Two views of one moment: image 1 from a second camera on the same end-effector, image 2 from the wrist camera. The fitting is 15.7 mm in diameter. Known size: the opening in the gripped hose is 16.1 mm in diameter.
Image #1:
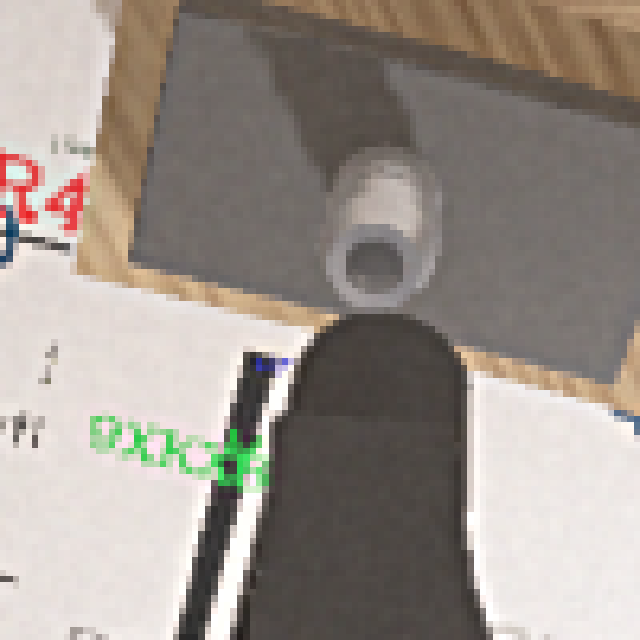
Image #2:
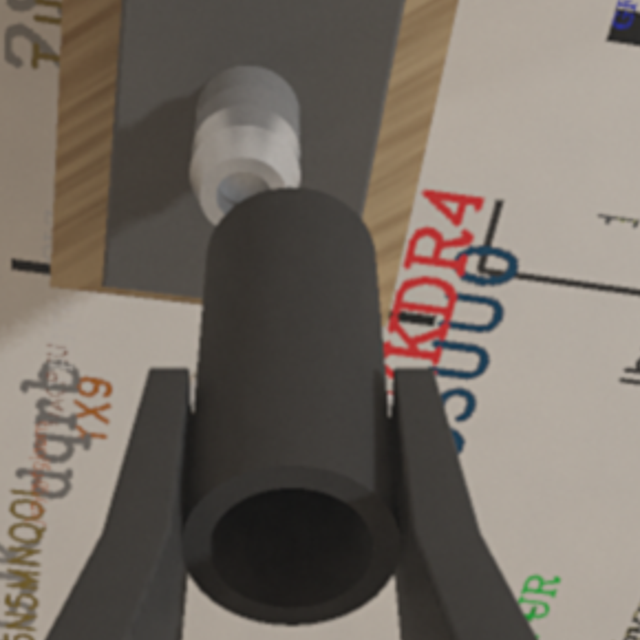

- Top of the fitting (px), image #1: [374, 266]
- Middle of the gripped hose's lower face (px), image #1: [381, 392]
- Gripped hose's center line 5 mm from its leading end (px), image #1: [378, 412]
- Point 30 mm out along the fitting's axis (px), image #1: [356, 372]
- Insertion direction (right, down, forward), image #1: [0.08, -0.56, 0.82]
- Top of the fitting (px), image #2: [243, 196]
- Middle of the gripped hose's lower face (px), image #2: [291, 261]
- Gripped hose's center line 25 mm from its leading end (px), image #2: [291, 378]
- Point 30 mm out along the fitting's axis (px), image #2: [237, 317]
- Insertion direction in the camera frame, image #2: [0.00, -0.64, 0.77]
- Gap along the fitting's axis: 21.6 mm
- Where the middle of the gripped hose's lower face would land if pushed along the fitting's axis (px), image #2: [291, 178]
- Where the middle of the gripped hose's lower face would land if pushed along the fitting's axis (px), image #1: [391, 315]
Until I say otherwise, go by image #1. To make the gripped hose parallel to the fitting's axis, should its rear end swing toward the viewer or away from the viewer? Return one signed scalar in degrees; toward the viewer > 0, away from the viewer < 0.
0
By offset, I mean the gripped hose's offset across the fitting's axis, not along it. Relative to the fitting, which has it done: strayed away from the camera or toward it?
away
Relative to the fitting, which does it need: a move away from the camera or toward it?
toward
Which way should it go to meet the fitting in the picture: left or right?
Left
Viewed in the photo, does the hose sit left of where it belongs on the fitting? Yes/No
No
